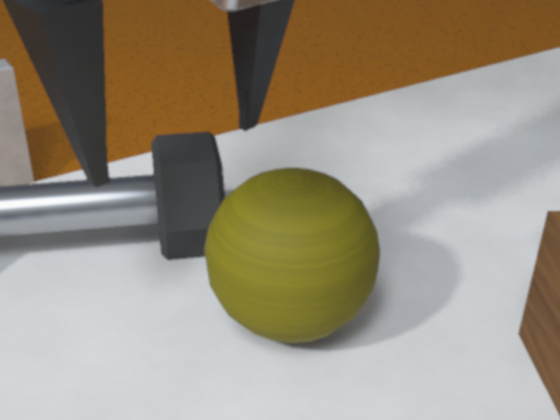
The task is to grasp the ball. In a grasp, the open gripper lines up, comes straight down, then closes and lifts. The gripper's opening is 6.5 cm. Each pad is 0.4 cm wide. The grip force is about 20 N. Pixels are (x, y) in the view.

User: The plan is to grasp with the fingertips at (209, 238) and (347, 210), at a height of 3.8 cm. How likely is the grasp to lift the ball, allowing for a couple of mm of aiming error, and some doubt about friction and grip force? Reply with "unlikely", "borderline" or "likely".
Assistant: borderline
